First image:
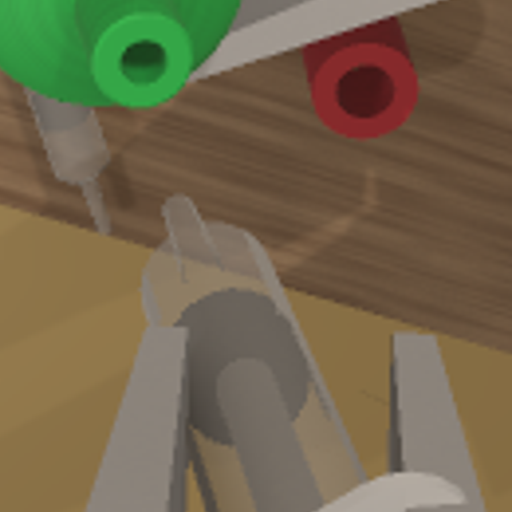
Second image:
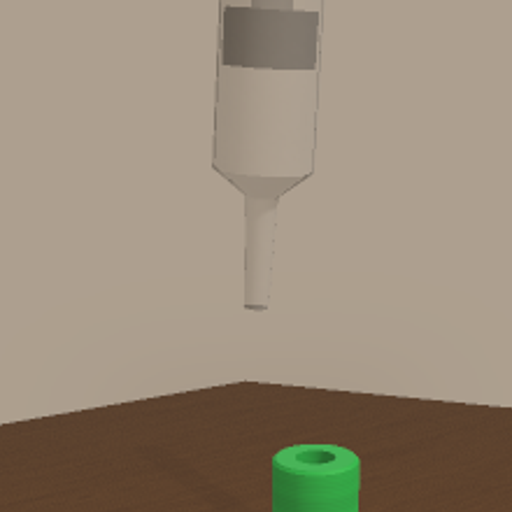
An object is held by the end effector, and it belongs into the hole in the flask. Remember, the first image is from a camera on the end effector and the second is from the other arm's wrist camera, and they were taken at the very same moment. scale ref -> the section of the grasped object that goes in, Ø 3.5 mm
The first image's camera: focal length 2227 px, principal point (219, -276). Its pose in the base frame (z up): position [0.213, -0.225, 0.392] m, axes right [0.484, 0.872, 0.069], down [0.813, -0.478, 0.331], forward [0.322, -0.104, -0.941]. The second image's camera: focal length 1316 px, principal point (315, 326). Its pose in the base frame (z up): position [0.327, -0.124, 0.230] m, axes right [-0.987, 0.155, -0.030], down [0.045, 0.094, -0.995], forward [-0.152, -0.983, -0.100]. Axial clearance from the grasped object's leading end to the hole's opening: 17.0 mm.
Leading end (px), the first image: (178, 209)
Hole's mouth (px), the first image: (143, 62)
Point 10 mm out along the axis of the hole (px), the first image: (161, 105)
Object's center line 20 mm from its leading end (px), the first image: (216, 310)
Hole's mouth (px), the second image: (315, 457)
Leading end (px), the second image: (256, 307)
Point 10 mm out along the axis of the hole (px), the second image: (315, 372)
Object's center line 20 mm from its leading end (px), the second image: (265, 128)
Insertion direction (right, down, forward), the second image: [0.00, 0.97, 0.24]
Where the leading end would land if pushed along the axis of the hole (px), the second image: (258, 450)
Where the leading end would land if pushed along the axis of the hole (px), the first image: (147, 128)
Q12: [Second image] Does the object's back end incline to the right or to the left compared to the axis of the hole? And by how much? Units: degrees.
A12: Right, 4°
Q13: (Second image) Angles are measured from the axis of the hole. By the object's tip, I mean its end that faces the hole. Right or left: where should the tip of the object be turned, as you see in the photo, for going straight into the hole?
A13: right
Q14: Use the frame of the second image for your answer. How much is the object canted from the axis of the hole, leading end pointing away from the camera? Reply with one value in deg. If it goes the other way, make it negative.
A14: 0
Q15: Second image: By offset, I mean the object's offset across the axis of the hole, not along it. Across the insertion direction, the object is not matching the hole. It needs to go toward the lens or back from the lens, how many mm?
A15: Toward the lens, 2.3 mm.
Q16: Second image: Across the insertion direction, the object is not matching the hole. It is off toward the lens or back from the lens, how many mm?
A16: Back from the lens, 2.3 mm.
